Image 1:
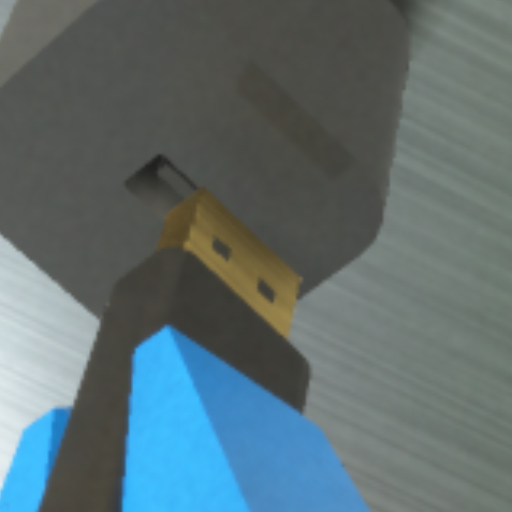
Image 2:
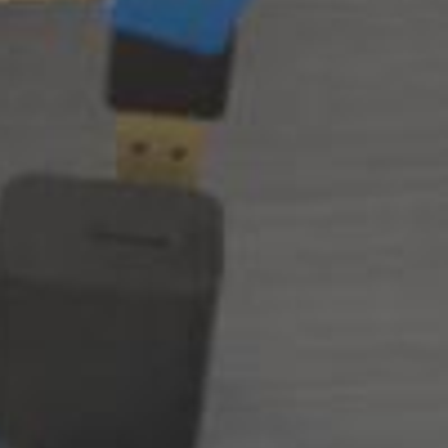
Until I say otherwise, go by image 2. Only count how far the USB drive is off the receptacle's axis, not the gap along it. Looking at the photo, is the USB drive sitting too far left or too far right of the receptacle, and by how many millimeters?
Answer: Too far right, 2.1 mm
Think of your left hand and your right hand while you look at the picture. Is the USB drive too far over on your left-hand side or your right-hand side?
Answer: It's too far over on the right-hand side.
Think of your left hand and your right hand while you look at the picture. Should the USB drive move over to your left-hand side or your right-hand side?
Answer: It should move over to the left-hand side.
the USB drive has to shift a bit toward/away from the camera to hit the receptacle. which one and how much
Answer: toward, 4.6 mm
